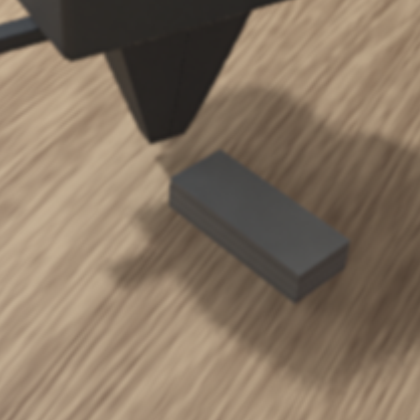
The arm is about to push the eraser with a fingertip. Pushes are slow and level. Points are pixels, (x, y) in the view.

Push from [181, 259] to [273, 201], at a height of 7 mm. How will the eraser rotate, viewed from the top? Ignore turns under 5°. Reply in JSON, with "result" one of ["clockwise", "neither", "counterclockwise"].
{"result": "clockwise"}
